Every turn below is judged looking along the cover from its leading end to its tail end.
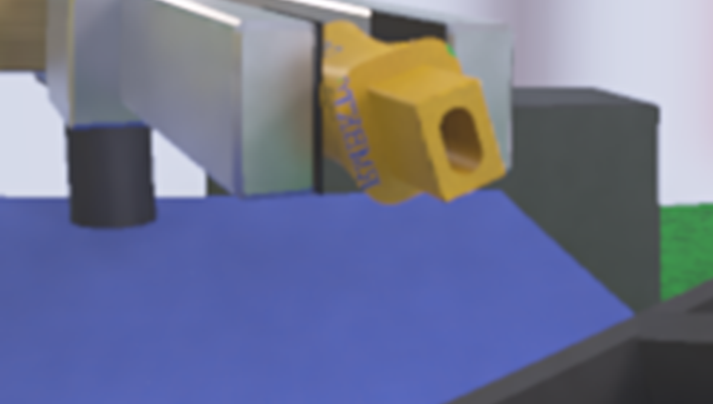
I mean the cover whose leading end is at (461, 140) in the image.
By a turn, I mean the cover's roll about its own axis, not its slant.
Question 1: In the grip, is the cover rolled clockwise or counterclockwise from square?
counterclockwise
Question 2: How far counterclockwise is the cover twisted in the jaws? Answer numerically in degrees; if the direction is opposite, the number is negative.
18.8
